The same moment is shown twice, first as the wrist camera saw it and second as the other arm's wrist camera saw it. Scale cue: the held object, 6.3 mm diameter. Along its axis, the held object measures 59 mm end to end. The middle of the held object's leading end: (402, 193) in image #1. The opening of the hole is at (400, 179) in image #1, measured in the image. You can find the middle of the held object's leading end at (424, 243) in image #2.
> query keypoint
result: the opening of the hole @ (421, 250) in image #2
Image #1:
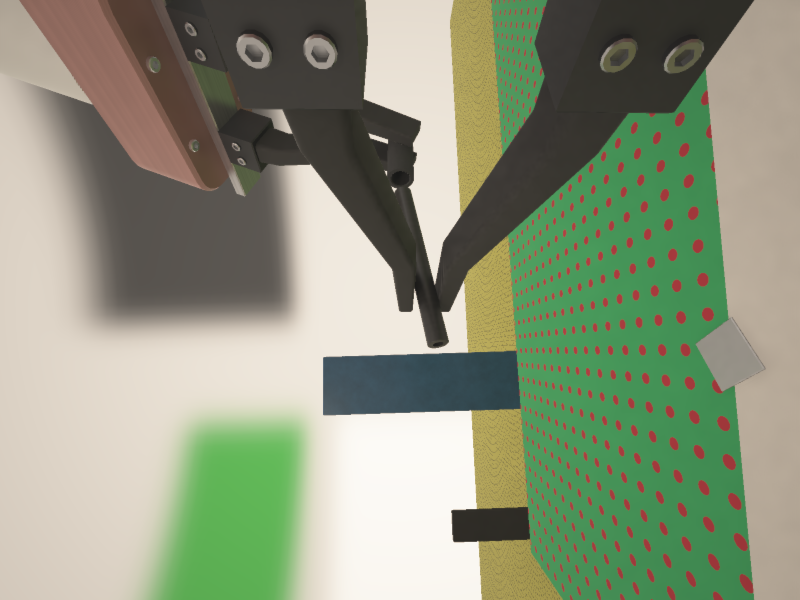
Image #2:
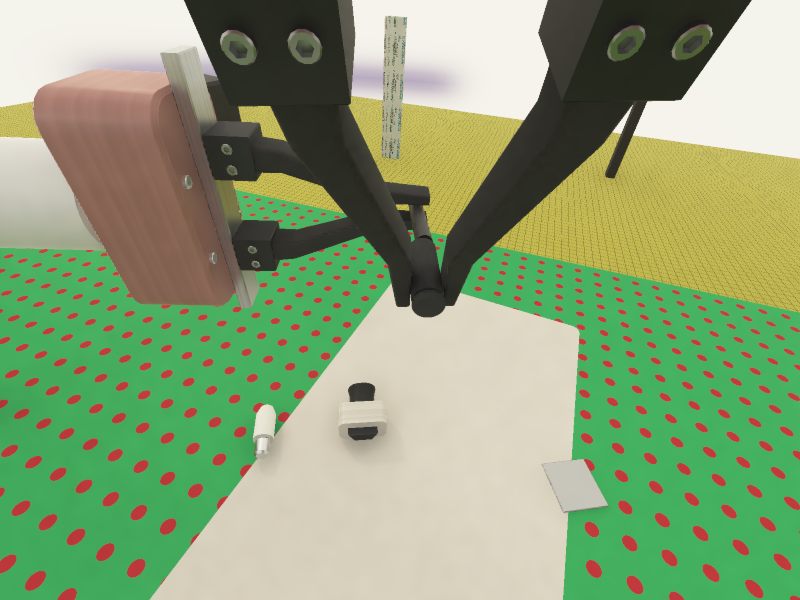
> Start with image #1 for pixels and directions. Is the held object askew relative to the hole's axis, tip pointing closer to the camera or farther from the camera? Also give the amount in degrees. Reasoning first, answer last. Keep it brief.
If it were straight, the held object would be seen about 45° from end-on
It's seen about 46° from end-on
Its back end leans 46 - 45 = 1° farther from the camera, so its tip points closer to the camera
So: Closer, 1°
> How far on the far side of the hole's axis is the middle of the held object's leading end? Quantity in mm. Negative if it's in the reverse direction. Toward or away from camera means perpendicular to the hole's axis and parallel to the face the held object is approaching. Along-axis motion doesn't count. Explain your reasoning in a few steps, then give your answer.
Image #1: tip at (402, 193), hole at (400, 179)
Image #2: tip at (424, 243), hole at (421, 250)
Let g be the gap along the axis, d the offset away from image #1's camera, and s the offset to the right in image #1
s ≈ 0.7 mm
In image #1 it looks 4.8 mm out along the axis: 0.68 g + 0.73 d = 4.8
In image #2 it looks 1.3 mm across the axis (right is positive): 0.98 d - 0.21 s = 1.3
Solving: g = 5.5 mm, d = 1.5 mm
So: 1.5
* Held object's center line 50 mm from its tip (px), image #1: (431, 315)
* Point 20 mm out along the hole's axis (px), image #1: (400, 221)
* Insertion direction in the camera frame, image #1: [0.00, -0.88, 0.48]
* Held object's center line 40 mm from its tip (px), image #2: (416, 208)
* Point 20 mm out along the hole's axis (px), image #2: (417, 221)
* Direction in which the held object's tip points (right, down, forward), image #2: [0.04, 0.52, -0.85]
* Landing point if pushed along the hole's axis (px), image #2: (425, 252)
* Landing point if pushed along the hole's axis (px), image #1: (402, 182)
